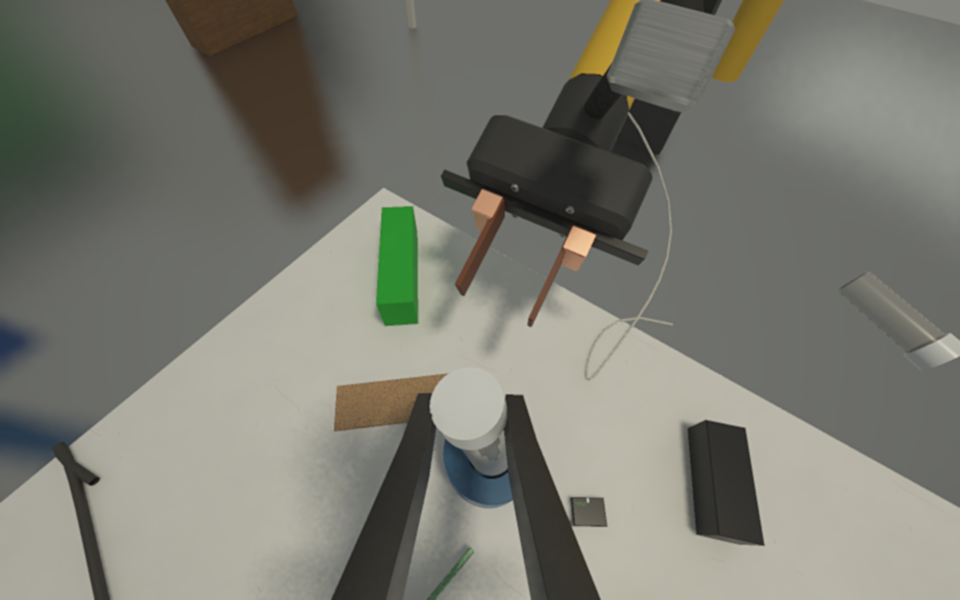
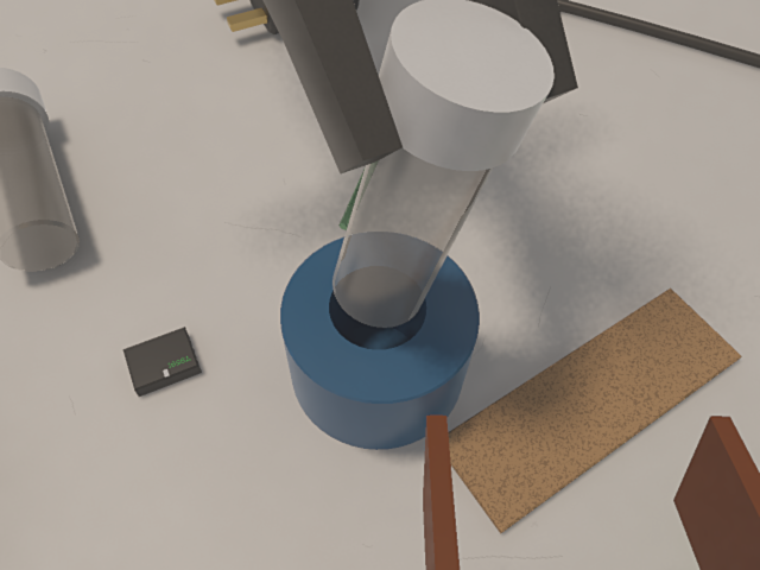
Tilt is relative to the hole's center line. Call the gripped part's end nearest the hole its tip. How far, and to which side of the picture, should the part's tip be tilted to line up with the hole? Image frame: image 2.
11° to the right

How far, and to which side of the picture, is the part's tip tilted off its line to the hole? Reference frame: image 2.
11° to the left

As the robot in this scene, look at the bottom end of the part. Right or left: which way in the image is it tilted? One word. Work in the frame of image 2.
left
